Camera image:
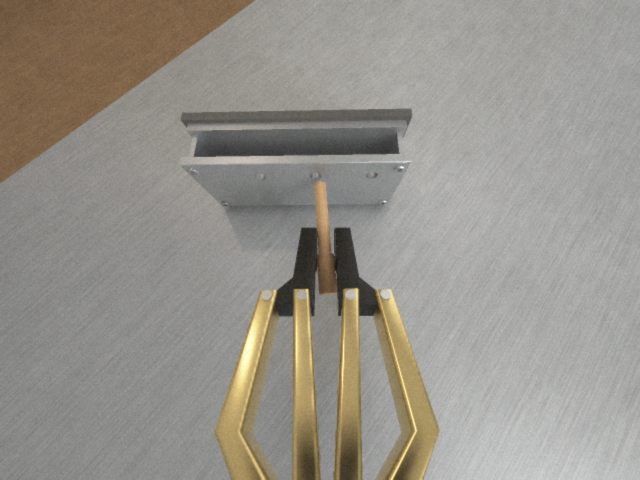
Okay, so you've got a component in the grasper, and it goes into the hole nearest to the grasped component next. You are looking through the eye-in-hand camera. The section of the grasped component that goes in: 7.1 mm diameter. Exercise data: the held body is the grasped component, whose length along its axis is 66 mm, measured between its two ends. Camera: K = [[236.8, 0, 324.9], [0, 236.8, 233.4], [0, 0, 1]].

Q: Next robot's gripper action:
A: Swing the component's rear end 4 degrees left, pivoting on its tip. Shift the component 2.6 mm left and 1.2 mm toward the camera. Then slide it straight in.
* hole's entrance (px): (315, 176)
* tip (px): (319, 183)
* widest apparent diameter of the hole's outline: 12 px
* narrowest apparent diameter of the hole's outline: 6 px
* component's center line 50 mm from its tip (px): (326, 264)
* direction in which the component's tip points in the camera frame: [-0.07, -0.94, 0.32]
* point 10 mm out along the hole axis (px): (315, 190)
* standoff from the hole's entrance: 4.6 mm
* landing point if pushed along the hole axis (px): (319, 177)
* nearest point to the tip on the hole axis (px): (315, 182)
